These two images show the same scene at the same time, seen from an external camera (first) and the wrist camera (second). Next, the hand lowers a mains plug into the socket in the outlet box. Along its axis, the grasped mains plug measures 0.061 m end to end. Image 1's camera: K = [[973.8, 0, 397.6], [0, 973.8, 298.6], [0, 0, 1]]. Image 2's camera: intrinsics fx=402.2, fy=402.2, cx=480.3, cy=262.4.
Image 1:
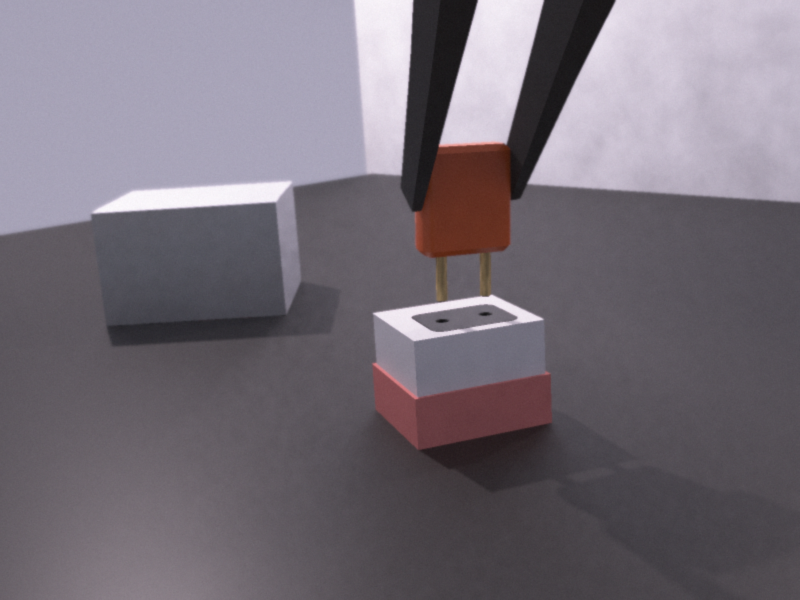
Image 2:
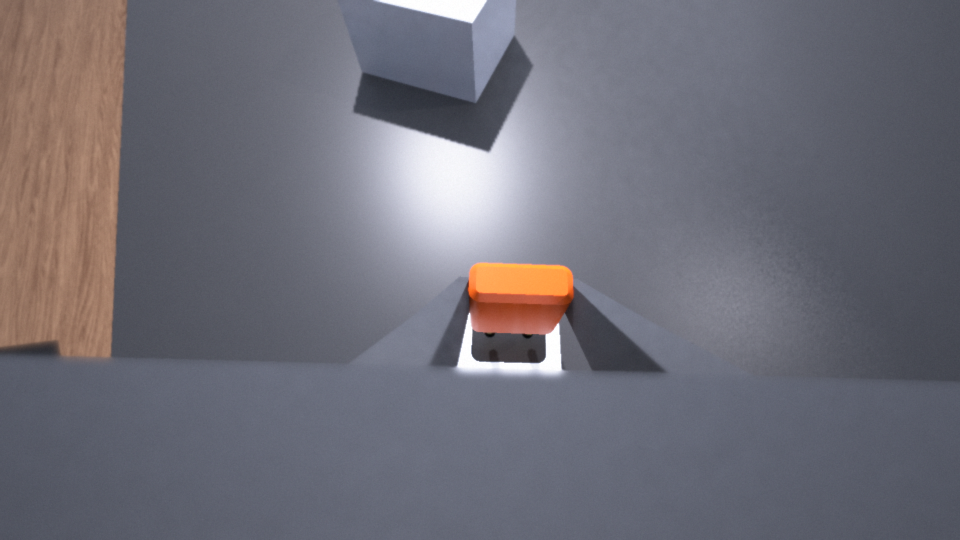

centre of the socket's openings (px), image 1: (463, 317)
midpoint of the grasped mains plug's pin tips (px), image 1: (463, 298)
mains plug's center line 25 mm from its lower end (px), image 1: (463, 237)
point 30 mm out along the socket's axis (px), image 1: (460, 244)
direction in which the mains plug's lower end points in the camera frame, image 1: [0.03, 0.97, 0.23]
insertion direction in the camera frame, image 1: [0.06, 0.97, 0.24]
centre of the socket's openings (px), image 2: (508, 332)
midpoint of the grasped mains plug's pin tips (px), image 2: (509, 330)
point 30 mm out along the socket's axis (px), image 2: (510, 313)
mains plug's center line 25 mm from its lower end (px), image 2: (513, 313)
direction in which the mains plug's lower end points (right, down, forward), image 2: [-0.01, 0.44, 0.90]
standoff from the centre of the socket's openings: 8.0 mm
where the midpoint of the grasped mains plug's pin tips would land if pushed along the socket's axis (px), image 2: (508, 334)
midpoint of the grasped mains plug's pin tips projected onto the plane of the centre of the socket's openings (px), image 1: (464, 318)
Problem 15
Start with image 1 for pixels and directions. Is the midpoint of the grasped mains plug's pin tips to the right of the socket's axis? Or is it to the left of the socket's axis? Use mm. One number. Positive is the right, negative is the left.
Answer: 0.3
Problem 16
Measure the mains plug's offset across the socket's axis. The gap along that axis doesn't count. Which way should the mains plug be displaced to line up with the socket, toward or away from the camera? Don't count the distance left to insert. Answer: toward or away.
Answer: away
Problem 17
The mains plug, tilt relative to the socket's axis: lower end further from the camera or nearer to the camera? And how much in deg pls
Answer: 1° nearer
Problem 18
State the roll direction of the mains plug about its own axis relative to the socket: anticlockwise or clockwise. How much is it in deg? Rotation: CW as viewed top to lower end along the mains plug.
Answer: 0°
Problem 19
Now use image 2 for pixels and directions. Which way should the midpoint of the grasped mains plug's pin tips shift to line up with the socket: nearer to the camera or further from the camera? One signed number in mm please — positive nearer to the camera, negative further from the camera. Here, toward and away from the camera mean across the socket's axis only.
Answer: -1.0
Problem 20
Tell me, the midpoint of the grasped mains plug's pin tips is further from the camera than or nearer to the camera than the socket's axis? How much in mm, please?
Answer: 1.0 mm nearer
